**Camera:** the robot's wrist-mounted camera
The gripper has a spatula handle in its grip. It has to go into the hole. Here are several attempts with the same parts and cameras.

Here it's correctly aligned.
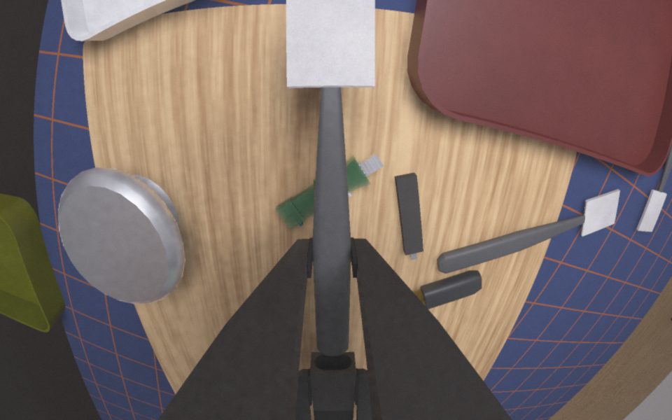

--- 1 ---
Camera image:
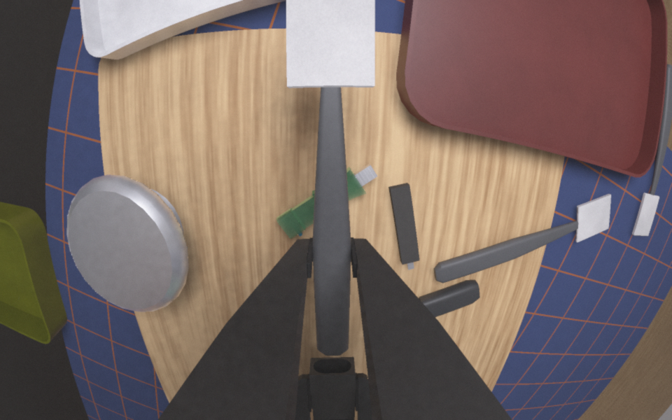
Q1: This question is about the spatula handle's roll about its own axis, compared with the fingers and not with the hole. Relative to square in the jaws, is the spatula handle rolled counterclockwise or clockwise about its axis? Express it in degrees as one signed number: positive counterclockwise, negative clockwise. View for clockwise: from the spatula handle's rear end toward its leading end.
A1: 0
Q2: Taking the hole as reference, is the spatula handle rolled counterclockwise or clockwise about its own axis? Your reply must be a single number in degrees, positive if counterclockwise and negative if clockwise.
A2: 0
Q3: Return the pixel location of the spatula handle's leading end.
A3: (332, 352)
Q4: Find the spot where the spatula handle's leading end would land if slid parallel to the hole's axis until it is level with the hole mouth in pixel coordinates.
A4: (333, 365)

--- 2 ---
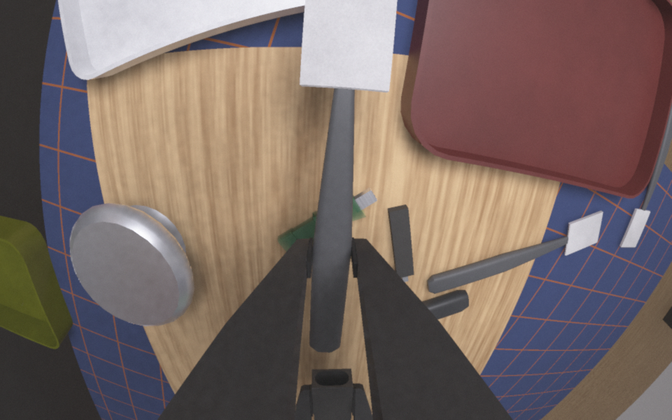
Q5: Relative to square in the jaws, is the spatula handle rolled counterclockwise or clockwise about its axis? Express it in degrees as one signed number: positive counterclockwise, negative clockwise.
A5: 0
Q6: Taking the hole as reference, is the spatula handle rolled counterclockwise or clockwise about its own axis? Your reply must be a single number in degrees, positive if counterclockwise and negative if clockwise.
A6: -1
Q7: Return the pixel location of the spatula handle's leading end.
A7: (324, 349)
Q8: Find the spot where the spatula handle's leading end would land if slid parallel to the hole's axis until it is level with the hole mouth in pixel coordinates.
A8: (325, 383)

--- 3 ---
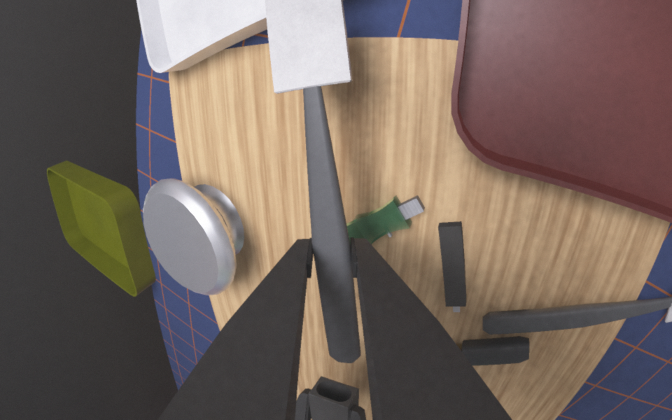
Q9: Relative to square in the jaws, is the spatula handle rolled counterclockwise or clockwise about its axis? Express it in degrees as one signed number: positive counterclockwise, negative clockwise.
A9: -18
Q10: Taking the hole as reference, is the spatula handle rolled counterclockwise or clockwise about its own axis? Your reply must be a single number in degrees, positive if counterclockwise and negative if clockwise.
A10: +9
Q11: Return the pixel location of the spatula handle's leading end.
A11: (345, 359)
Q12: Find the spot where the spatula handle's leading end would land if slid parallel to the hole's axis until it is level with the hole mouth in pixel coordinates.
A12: (345, 391)

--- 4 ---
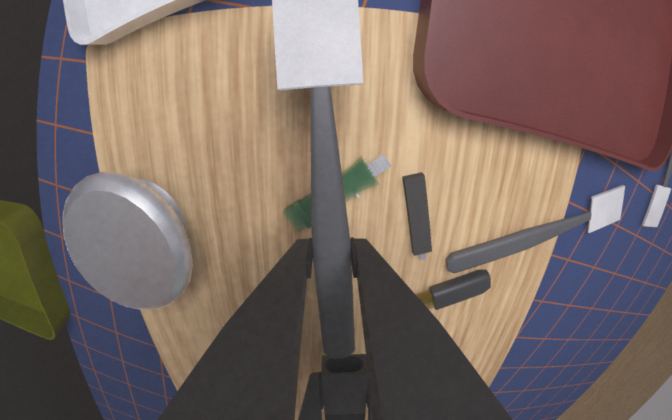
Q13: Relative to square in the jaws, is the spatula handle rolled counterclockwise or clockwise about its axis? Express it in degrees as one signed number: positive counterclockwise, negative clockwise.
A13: 0
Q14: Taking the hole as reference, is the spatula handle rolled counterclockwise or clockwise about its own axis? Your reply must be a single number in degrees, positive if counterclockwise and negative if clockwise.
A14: 0
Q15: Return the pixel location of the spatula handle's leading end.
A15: (339, 355)
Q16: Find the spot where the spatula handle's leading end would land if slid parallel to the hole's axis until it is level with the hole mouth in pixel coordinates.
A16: (339, 364)

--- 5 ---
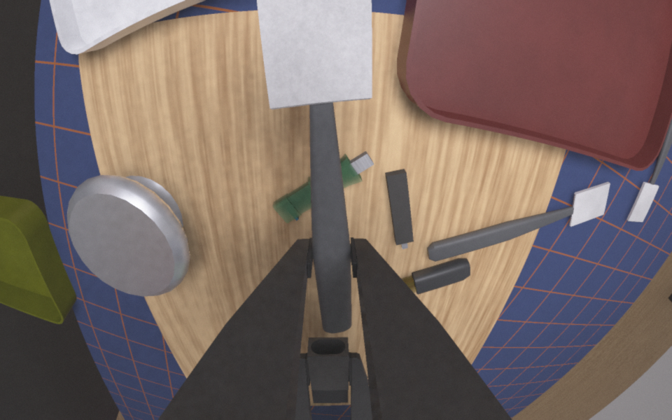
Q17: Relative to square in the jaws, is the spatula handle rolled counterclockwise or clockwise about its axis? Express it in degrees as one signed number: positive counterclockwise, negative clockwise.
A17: +9
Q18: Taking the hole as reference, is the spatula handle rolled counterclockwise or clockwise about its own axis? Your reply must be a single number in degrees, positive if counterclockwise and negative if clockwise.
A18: +9
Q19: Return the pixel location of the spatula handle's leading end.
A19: (337, 329)
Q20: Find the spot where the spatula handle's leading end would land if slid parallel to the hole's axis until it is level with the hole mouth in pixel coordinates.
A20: (337, 344)

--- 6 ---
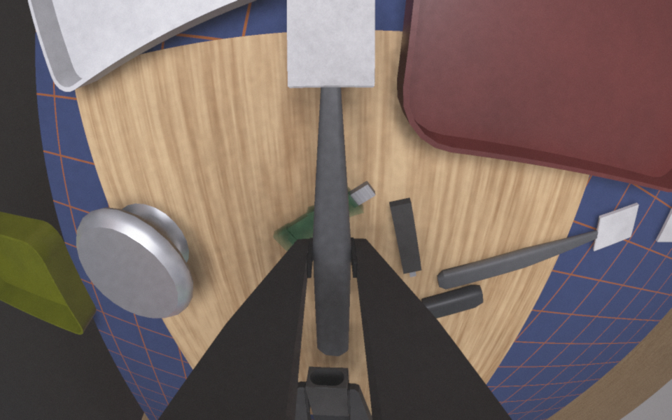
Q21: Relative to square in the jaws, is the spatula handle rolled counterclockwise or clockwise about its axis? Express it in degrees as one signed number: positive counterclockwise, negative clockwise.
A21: -9
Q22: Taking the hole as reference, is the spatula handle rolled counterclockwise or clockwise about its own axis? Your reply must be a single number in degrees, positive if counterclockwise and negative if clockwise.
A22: -3
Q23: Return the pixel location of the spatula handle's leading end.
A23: (332, 352)
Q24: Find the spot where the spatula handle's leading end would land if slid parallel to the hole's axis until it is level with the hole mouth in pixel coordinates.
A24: (336, 380)

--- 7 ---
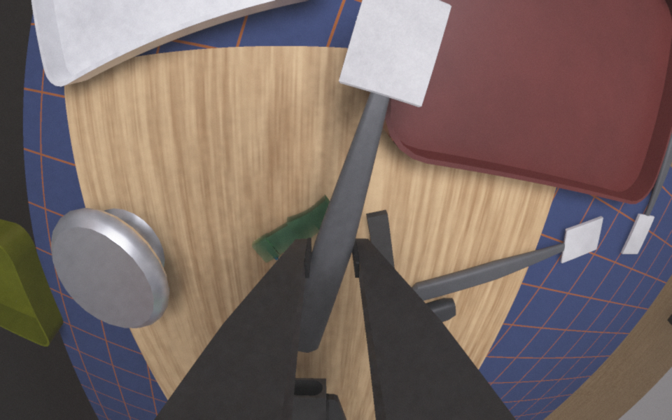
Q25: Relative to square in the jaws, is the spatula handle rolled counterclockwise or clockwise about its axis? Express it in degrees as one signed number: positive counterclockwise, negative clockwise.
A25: 0
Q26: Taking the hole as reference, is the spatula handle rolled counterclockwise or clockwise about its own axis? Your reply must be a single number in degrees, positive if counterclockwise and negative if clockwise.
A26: 0
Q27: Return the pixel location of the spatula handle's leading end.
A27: (301, 348)
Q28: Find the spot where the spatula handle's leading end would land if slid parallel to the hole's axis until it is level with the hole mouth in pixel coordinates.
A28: (305, 385)
